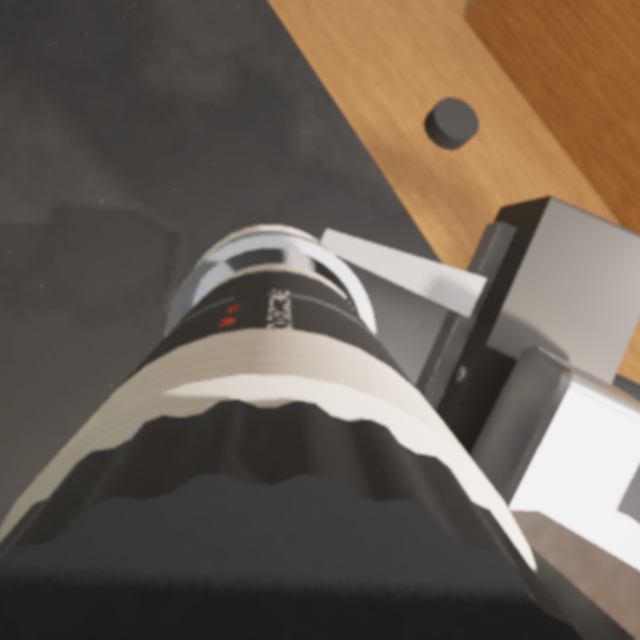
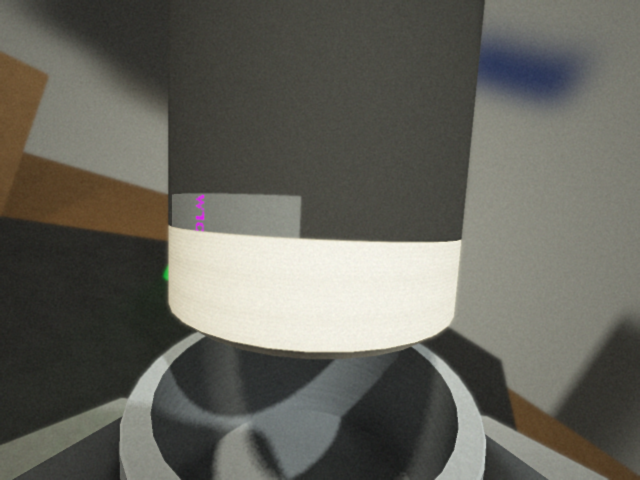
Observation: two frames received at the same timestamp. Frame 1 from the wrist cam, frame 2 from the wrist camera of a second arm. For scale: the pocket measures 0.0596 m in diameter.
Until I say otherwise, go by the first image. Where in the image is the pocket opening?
(271, 340)

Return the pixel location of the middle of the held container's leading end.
(274, 357)

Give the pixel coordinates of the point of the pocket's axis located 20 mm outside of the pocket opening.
(272, 359)

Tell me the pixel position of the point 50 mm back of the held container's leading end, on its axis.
(270, 438)

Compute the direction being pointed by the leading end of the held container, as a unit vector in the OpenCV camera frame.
[-0.03, 0.02, 1.00]

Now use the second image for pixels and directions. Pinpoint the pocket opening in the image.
(308, 367)

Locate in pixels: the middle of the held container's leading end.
(313, 296)

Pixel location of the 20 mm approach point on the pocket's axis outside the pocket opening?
(314, 280)

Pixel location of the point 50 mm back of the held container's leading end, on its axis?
(325, 48)

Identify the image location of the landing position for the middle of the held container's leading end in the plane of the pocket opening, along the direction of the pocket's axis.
(308, 369)

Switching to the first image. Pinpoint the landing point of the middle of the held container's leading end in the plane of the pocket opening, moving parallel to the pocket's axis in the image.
(273, 341)

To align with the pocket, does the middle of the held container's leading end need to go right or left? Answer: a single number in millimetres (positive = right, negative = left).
-0.5

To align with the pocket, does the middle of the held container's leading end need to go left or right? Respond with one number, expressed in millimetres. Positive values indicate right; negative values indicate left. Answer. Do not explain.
-0.5

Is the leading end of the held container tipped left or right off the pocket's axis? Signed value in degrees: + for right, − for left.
2

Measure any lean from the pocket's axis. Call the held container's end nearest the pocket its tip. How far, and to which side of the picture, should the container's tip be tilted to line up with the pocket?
2° to the left
